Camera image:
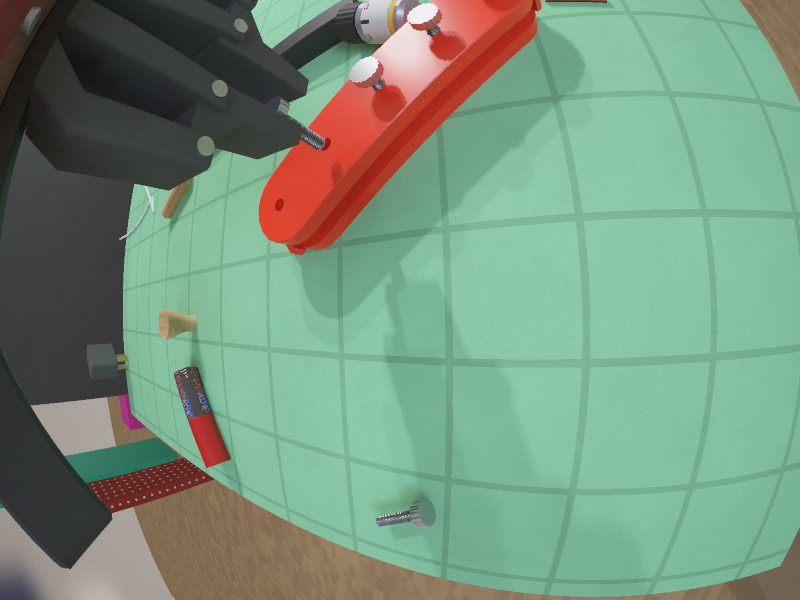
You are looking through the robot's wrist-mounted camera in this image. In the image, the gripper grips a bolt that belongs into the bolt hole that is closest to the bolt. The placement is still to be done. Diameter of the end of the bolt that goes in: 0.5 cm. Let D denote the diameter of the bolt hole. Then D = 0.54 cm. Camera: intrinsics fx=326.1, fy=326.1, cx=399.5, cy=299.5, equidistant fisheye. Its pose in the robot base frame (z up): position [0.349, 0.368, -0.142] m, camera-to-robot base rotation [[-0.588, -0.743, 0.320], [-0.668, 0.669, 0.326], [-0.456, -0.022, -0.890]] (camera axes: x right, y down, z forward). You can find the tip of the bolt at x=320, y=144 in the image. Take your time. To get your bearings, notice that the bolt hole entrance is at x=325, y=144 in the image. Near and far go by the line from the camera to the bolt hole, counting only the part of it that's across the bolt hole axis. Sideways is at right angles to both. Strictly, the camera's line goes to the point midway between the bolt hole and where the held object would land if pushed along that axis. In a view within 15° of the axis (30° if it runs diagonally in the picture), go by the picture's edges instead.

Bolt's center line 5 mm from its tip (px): x=310, y=138
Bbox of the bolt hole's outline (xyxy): [319, 138, 330, 150]
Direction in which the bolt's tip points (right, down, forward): [0.51, 0.13, 0.85]
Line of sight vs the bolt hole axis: 49°
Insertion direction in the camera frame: [0.46, 0.02, 0.89]
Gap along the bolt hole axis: 6 mm
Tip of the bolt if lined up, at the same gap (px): x=314, y=138
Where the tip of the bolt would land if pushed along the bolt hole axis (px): x=331, y=150

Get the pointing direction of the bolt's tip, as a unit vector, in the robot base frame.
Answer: [-0.12, 0.02, -0.99]

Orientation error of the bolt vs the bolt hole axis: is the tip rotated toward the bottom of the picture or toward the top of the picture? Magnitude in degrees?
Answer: Down, 2°

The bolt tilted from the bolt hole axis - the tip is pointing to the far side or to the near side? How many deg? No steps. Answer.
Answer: Near side, 7°

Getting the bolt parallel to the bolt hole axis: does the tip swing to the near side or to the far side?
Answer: Far side

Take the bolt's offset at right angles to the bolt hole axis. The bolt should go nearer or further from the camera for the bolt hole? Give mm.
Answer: Further, 5 mm.

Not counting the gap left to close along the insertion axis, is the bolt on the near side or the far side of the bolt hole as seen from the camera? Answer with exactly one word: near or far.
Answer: near

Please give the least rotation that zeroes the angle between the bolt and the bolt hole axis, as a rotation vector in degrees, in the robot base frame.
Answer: [-1, -7, 0]

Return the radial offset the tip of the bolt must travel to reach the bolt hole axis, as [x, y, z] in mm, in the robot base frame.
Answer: [4.9, -0.1, 0.0]
